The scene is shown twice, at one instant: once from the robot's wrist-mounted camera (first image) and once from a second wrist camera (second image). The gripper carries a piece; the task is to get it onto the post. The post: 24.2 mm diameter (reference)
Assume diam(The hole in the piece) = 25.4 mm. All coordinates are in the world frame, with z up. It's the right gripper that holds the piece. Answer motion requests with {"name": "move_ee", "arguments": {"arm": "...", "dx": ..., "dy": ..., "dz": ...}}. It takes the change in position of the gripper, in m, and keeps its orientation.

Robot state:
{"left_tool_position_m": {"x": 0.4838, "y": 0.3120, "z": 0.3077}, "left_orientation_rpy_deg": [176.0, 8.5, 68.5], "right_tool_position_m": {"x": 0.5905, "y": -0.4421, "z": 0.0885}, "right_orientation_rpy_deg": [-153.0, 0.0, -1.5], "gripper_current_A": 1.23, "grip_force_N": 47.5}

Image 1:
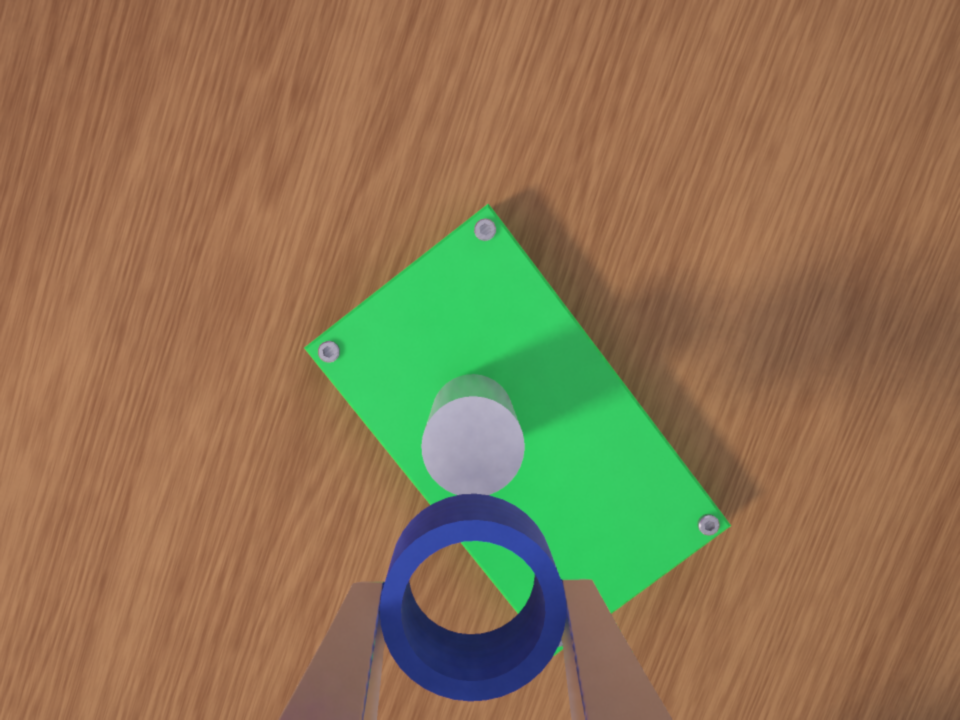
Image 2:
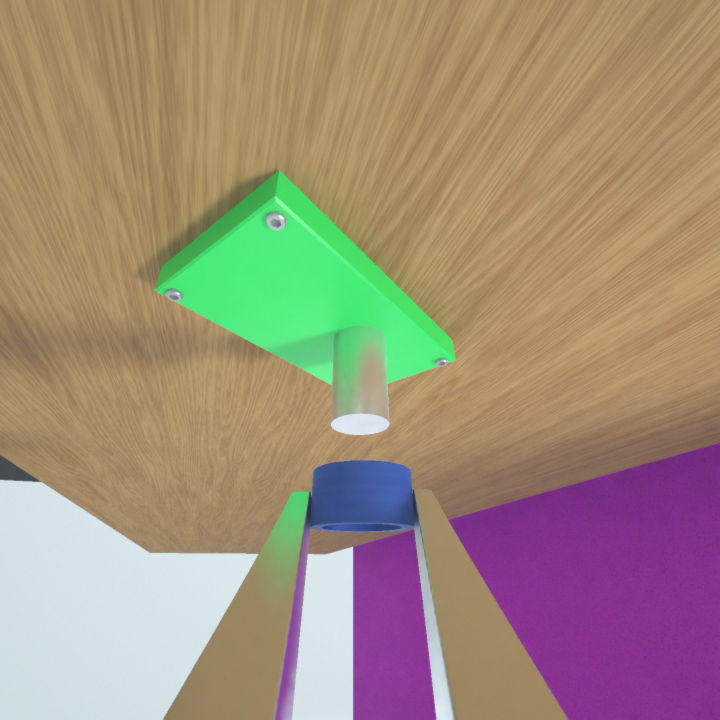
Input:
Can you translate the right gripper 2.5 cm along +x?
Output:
{"name": "move_ee", "arguments": {"arm": "right", "dx": 0.0250, "dy": 0.0000, "dz": 0.0000}}
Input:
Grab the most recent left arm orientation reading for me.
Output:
[176.0, 8.5, 68.5]
